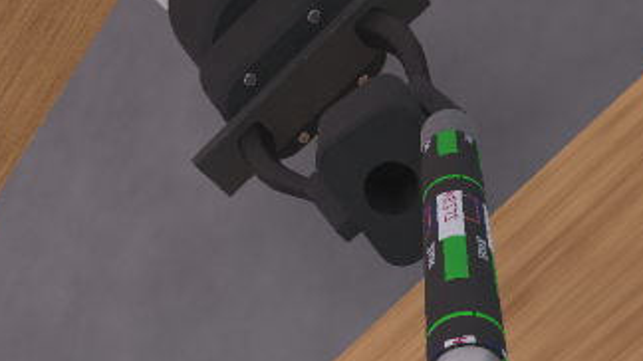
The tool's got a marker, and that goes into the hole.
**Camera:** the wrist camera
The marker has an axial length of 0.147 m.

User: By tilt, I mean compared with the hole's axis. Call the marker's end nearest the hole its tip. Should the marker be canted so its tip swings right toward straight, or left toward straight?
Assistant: Left

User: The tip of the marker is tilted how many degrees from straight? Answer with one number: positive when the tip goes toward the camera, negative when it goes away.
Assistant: +7°

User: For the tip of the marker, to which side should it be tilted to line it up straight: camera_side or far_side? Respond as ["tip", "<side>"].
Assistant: ["tip", "far_side"]

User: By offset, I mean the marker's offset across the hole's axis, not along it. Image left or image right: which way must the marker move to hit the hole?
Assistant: Image left

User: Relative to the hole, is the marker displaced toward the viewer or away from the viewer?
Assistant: Toward the viewer

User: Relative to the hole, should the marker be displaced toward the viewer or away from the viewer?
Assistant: Away from the viewer
